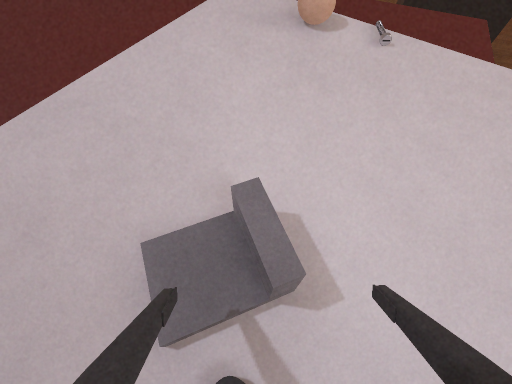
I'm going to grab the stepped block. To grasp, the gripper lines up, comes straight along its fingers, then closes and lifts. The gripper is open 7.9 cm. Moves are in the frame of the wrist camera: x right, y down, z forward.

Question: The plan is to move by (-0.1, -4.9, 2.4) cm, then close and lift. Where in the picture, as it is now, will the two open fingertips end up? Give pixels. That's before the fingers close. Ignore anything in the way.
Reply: (189, 175) and (348, 174)

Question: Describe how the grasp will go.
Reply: The fingers miss it, and close on air.

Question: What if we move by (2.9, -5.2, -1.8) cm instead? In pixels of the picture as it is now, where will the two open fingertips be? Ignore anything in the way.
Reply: (247, 157) and (479, 156)

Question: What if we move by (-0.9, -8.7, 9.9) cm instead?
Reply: (203, 132) and (304, 132)

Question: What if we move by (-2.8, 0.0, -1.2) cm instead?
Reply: (88, 307) and (310, 303)

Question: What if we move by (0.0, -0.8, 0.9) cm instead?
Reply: (183, 267) and (362, 265)
